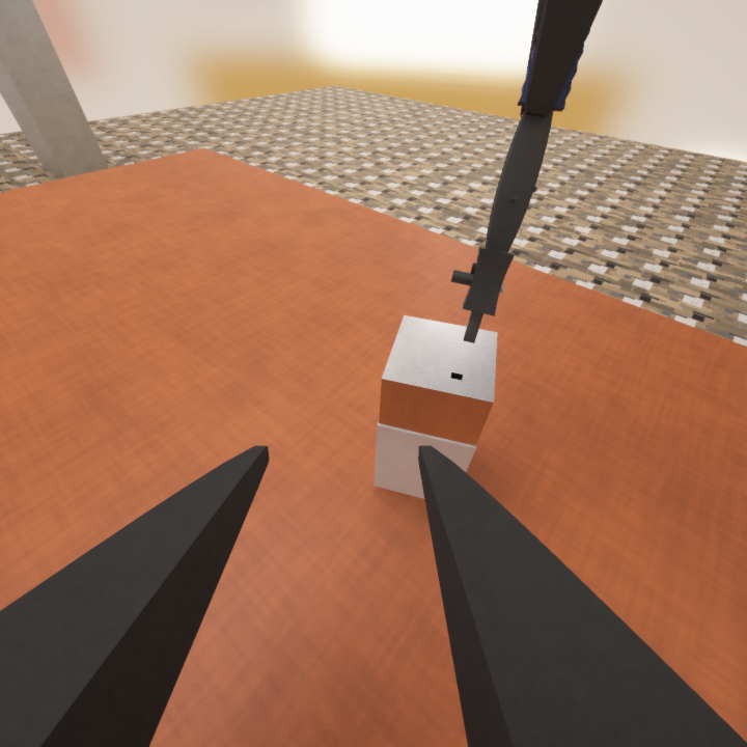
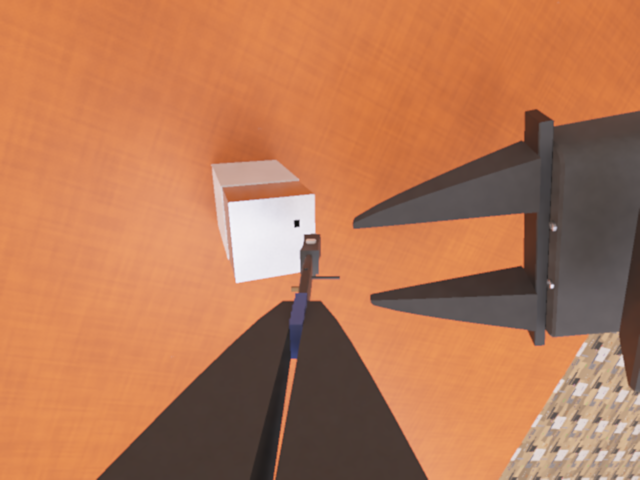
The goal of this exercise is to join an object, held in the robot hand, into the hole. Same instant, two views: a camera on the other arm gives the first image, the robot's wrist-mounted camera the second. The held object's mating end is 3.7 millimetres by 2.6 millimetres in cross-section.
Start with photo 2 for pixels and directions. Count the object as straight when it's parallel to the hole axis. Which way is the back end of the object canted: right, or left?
It's canted left.
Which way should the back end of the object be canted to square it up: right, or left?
It should be canted right.
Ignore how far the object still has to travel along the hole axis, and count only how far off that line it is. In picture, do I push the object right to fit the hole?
No
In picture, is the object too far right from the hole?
Yes
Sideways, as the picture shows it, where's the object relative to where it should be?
Too far right
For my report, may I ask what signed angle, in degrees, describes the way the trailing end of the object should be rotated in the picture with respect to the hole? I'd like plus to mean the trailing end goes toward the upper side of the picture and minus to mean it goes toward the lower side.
-3°
